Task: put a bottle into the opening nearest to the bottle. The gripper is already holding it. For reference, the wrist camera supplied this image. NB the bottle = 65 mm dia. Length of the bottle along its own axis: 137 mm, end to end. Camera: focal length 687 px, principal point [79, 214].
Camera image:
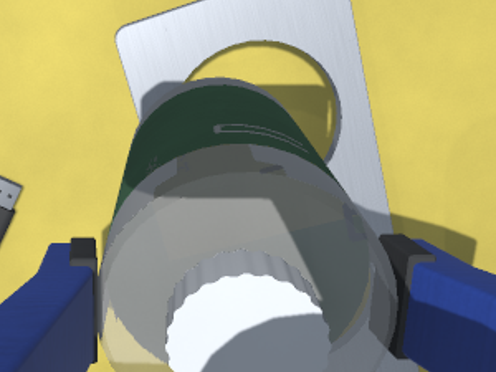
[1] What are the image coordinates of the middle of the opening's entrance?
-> [254, 128]

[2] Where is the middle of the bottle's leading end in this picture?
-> [213, 160]

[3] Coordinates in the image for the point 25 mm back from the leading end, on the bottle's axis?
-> [217, 180]

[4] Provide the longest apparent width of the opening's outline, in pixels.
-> 179

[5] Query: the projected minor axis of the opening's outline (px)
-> 163

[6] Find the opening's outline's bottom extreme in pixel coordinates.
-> [246, 209]

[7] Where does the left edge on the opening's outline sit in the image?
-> [168, 127]

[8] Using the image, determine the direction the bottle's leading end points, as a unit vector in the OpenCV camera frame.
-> [0.13, -0.35, 0.93]

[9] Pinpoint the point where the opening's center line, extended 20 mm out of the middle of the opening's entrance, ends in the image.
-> [265, 140]

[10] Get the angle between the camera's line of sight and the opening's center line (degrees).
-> 18

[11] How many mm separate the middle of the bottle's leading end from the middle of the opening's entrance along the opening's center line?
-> 15.4 mm

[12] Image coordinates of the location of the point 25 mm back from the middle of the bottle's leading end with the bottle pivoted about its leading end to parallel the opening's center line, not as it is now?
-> [225, 180]

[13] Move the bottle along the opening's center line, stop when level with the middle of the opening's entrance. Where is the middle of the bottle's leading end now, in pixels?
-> [207, 150]

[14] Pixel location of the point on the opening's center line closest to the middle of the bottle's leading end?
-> [263, 137]

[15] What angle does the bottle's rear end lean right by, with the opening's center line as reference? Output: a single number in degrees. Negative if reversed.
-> -6

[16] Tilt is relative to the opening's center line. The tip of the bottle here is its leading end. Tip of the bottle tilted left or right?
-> Right

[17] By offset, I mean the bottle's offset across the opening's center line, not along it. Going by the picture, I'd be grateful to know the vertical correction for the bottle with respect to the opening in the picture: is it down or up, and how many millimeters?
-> Up, 9.2 mm

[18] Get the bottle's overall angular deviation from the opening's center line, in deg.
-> 6

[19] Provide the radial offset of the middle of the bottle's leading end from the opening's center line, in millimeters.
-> 20.3
